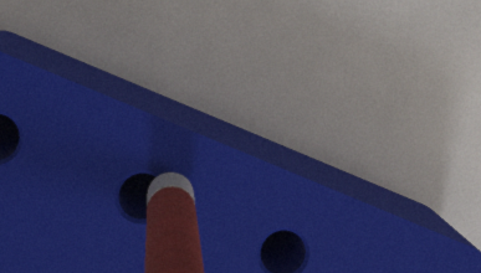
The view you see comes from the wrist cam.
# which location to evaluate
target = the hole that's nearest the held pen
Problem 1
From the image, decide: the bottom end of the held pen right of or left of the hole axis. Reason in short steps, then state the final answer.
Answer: Leading end at x=170, y=193, hole at x=142, y=197
Gap along the axis ≈ 3.9 mm
Pushed straight in, it lands at x=169, y=189
Its miss has a component of 28.2 px right
Scale that way ≈ 4.35 px/mm
Offset = 28.2 / 4.35 = 6.5 mm
Final answer: right
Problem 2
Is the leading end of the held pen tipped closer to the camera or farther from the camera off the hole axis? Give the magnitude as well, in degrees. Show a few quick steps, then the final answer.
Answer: Leading end at x=170, y=193
30 mm back along its center line: x=172, y=237
If it were straight, that would be at x=178, y=234
The difference has a component of 1.7 px farther from the camera
At about 5.01 px/mm, that's 1.7 / 5.01 = 0.3 mm
Its tail end leans asin(0.3 / 30) = 1° that way, so its leading end points closer to the camera
Final answer: closer, 1°
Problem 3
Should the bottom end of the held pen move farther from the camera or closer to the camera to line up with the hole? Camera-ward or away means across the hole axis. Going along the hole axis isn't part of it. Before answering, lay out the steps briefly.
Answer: Leading end at x=170, y=193, hole at x=142, y=197
Gap along the axis ≈ 3.9 mm
Pushed straight in, it lands at x=169, y=189
Its miss has a component of 3.1 px closer to the camera
Scale that way ≈ 4.26 px/mm
Offset = 3.1 / 4.26 = 0.7 mm
Final answer: farther
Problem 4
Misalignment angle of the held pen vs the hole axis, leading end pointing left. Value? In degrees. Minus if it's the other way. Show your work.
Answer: Leading end at x=170, y=193
30 mm back along its center line: x=172, y=237
If it were straight, that would be at x=178, y=234
The difference has a component of 6.4 px left
At about 5.14 px/mm, that's 6.4 / 5.14 = 1.2 mm
Its tail end leans asin(1.2 / 30) = 2° that way, so its leading end points right
Final answer: -2
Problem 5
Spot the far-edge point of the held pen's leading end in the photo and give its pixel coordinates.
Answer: x=173, y=211
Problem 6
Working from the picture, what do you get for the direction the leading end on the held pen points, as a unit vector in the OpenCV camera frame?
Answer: [-0.08, -0.06, 1.00]
